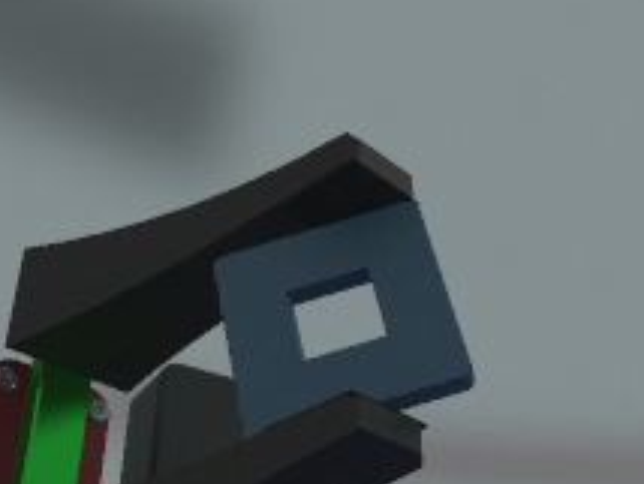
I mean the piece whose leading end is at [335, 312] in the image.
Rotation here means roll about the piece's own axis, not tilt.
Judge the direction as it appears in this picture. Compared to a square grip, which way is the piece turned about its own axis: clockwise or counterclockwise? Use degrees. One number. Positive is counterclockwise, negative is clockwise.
13
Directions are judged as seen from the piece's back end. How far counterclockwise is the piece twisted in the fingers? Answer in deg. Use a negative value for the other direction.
-13
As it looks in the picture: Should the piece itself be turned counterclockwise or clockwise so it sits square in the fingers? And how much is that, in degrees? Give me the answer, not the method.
13 deg clockwise
